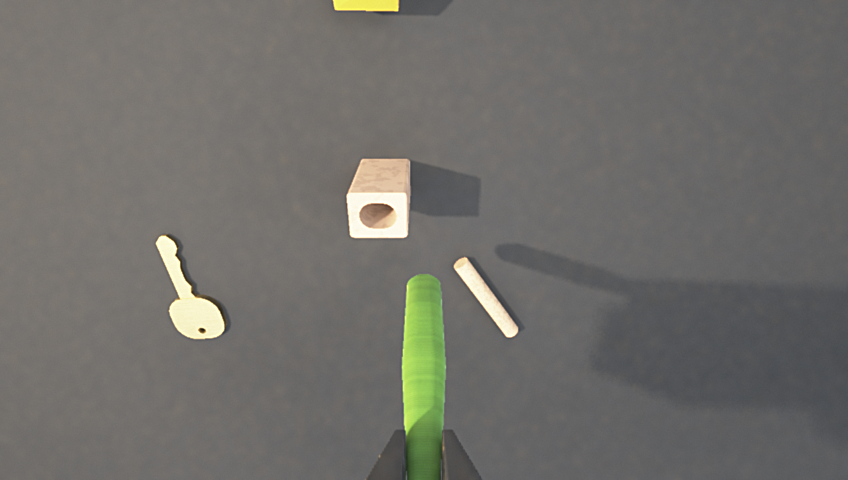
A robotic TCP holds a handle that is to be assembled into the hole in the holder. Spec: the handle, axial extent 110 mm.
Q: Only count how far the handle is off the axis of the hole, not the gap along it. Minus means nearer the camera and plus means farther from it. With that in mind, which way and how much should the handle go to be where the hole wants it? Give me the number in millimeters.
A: -20.3 mm
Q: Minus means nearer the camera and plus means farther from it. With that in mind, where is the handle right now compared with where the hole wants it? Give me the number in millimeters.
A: +20.3 mm
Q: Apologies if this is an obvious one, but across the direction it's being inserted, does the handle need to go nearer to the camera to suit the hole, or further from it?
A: nearer
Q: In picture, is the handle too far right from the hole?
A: Yes
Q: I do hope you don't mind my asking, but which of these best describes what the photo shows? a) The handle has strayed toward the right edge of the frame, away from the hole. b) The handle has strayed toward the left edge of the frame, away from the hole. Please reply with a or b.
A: a
